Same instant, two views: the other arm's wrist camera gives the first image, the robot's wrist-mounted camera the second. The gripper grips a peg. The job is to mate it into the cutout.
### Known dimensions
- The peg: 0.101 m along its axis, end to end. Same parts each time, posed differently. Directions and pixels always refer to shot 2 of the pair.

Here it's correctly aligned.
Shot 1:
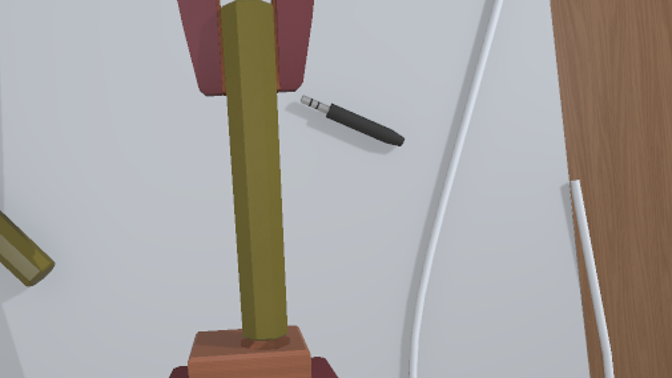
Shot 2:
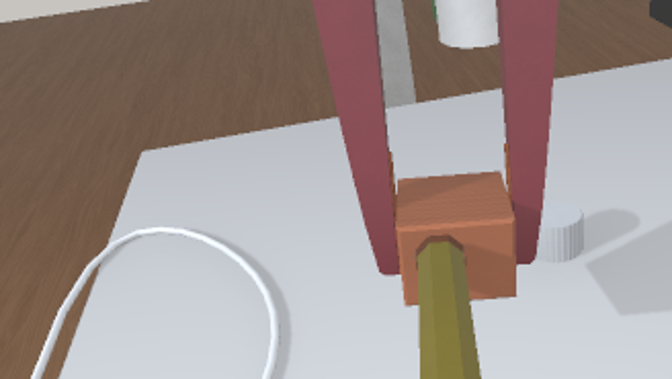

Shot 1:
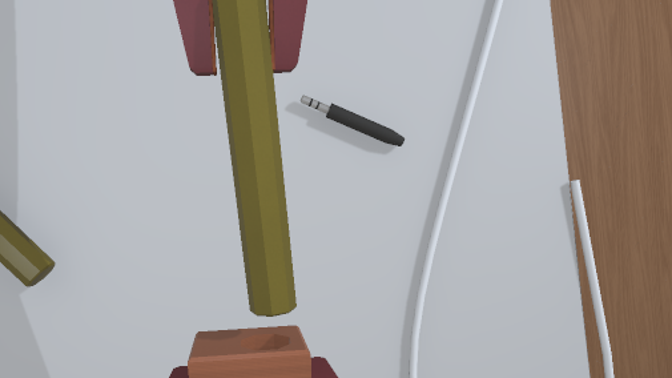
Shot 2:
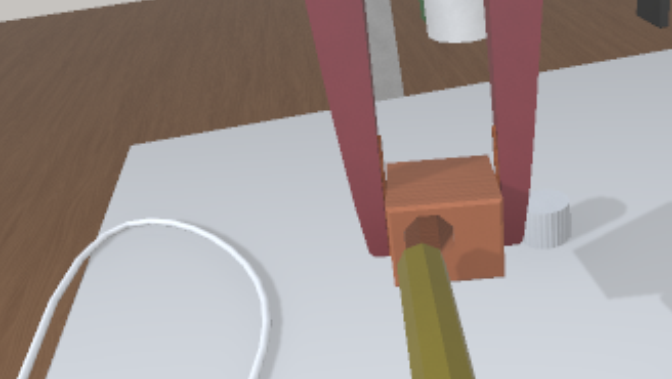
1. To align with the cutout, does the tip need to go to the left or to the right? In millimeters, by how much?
4 mm right

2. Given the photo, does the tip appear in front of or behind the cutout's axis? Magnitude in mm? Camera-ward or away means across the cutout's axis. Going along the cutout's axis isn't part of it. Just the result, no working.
5 mm behind
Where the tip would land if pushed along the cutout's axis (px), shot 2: [420, 251]
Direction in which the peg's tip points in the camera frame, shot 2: [-0.14, -0.49, 0.86]
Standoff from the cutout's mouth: 10 mm

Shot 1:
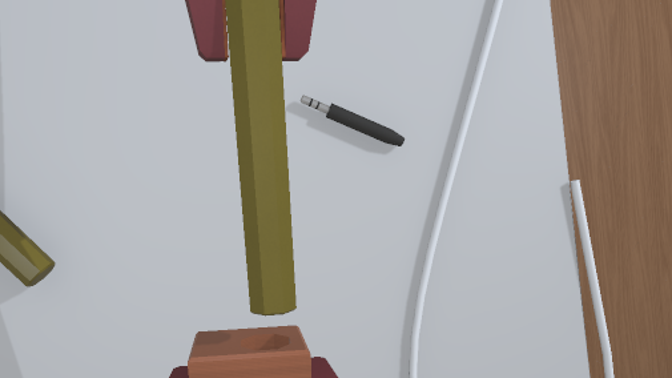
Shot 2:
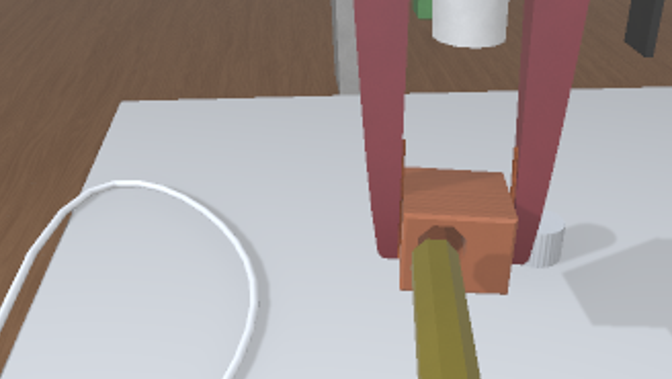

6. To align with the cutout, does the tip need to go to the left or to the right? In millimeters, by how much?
3 mm right

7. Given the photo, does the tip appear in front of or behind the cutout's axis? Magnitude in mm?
2 mm in front
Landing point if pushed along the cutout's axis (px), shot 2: [433, 243]
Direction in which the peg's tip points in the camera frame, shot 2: [-0.09, -0.51, 0.85]
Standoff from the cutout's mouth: 12 mm

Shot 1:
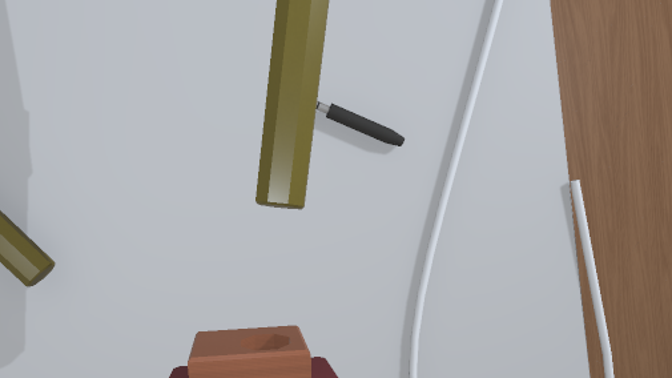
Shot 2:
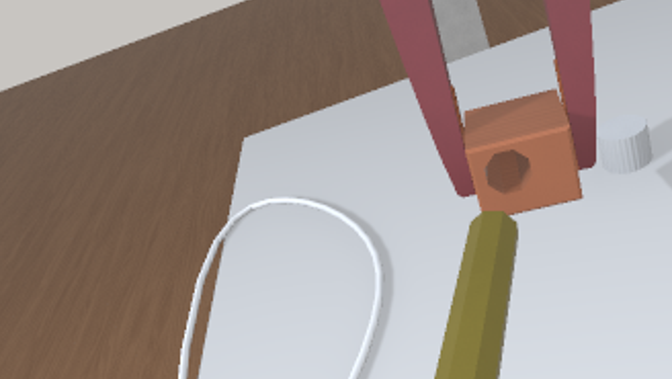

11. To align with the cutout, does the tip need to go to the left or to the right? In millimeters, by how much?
7 mm right
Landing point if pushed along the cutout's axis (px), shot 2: [489, 173]
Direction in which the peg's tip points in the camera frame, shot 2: [0.13, -0.63, 0.76]
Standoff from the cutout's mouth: 45 mm

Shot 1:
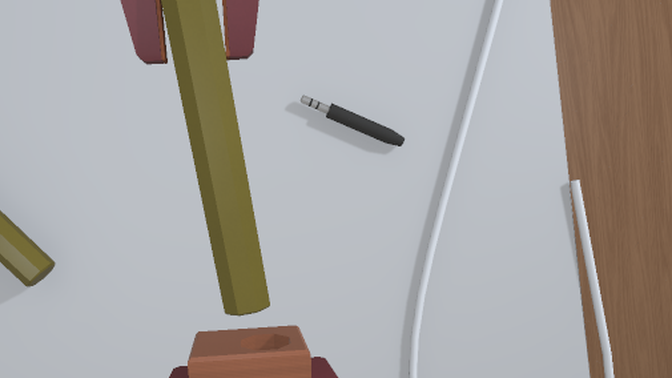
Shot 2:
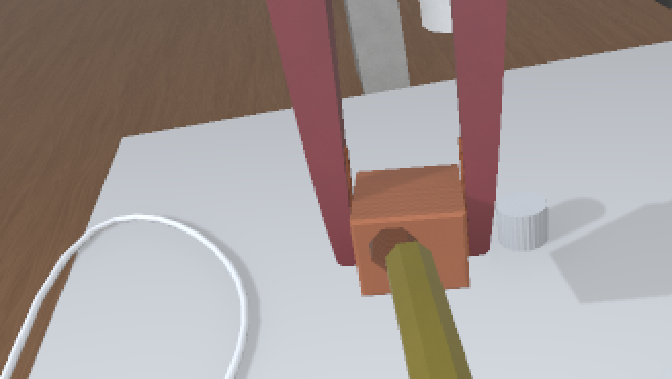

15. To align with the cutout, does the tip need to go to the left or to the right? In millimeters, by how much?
5 mm left

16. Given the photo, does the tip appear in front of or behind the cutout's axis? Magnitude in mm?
3 mm in front
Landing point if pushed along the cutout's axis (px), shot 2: [409, 243]
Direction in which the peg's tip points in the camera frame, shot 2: [-0.19, -0.50, 0.84]
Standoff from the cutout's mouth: 13 mm
